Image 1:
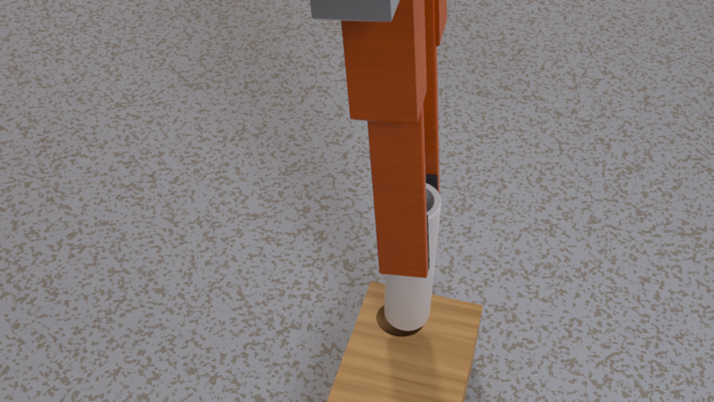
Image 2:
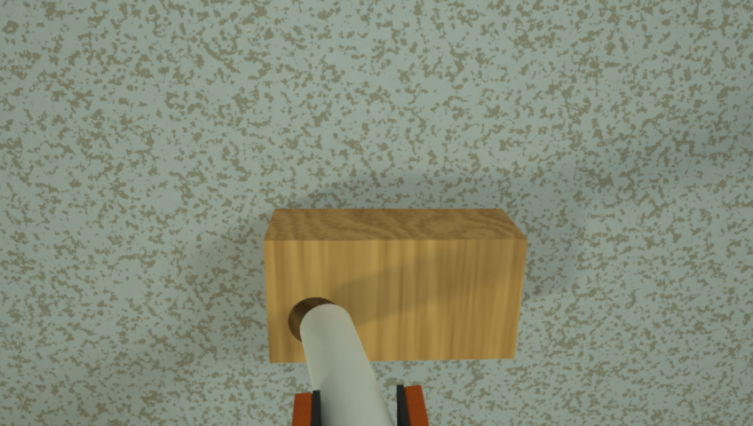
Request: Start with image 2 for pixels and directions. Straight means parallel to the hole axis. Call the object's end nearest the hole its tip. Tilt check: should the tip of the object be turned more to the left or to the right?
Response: right

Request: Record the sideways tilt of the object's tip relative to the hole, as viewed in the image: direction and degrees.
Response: Left, 10°

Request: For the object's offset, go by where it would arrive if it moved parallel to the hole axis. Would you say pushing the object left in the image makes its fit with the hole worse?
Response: No

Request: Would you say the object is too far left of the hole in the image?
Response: No

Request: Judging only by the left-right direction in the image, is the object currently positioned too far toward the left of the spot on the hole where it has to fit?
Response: No

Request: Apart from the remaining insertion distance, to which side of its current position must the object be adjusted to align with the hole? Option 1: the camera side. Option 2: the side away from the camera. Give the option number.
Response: 2
